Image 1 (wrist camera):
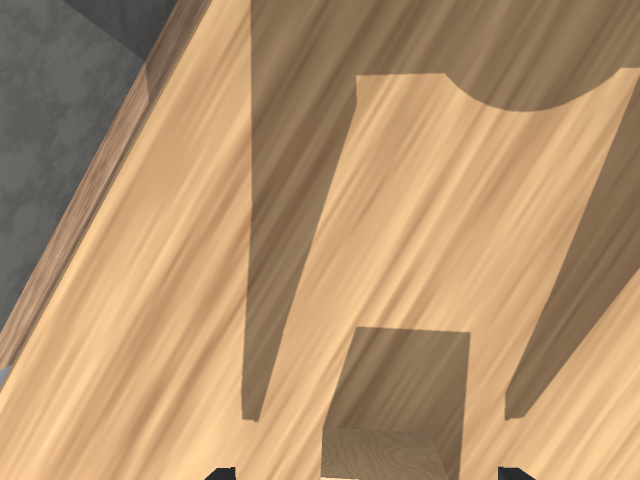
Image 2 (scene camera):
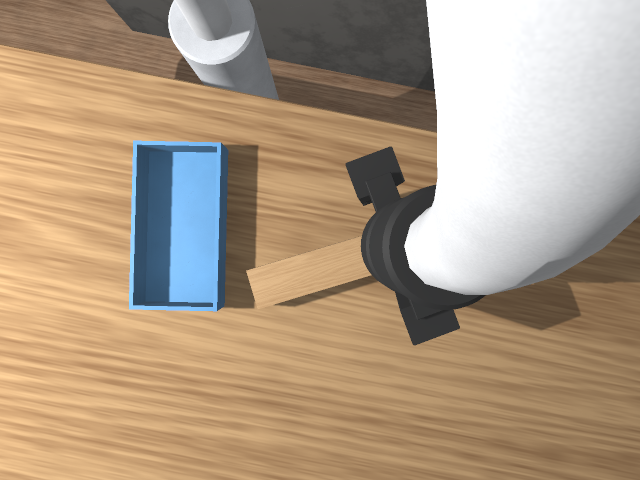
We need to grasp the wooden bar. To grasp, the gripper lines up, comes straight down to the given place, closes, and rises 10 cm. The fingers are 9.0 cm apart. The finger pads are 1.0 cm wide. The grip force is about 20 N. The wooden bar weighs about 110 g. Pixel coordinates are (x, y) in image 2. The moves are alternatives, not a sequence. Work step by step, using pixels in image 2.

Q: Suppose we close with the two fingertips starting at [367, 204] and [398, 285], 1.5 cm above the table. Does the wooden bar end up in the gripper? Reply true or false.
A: Way in: clear.
The fingers overlap it by 1.5 cm from their tips.
Width at the pads: 4.0 cm
Once gripped, the pads press on it head-on.
Weight: about 110 g
Center of mass: [324, 267], 6.5 cm horizontally from the middle of where it's gripped
The pads can hold that.
Answer: true

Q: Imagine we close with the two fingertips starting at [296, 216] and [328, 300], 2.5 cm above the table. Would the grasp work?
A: Way in: clear.
The fingers overlap it by 0.5 cm from their tips.
Width at the pads: 4.0 cm
Once gripped, the pads press on it about 5° from head-on.
Weight: about 110 g
Center of mass: [324, 267], 0.8 cm horizontally from the middle of where it's gripped
The pads can hold that.
Answer: Yes.
